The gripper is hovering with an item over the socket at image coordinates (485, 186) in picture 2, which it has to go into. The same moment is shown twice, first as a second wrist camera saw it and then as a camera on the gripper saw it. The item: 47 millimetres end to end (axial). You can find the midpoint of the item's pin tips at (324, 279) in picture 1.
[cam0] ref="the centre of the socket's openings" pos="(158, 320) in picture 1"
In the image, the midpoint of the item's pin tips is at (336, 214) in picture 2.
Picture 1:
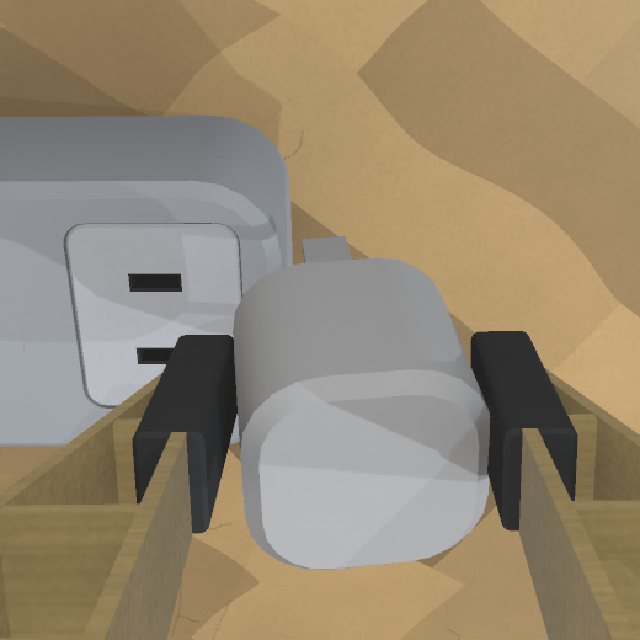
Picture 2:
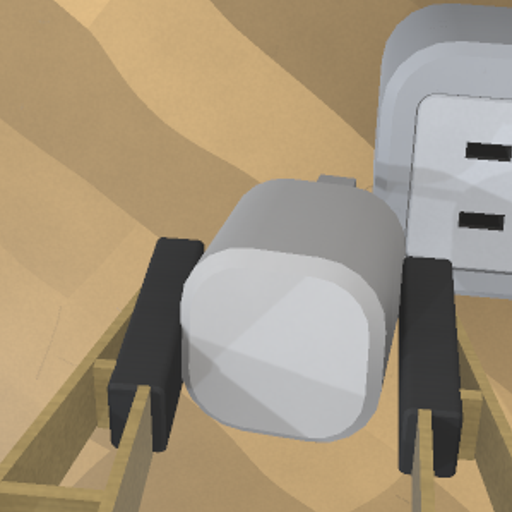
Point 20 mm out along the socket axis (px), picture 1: (135, 394)
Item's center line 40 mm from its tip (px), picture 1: (361, 447)
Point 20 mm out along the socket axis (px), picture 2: (497, 238)
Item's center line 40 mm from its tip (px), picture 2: (287, 328)
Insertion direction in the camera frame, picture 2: [0.07, -0.26, 0.96]
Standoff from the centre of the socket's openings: 0.0006 m
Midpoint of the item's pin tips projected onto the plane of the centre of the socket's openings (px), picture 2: (336, 212)
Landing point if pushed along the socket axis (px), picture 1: (324, 277)

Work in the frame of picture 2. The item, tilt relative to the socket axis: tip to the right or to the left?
Right

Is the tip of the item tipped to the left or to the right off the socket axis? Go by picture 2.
Right

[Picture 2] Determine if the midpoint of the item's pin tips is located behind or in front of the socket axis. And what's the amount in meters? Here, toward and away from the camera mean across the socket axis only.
Behind, 0.0035 m

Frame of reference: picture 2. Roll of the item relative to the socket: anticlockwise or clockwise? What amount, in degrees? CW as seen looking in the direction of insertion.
Anticlockwise, 1 degree

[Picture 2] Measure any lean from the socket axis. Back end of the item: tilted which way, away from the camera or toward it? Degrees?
Toward the camera, 2°

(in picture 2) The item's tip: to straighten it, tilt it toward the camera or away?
Toward, by 2°.

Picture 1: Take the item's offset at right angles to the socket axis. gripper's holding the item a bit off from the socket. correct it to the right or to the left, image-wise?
to the left
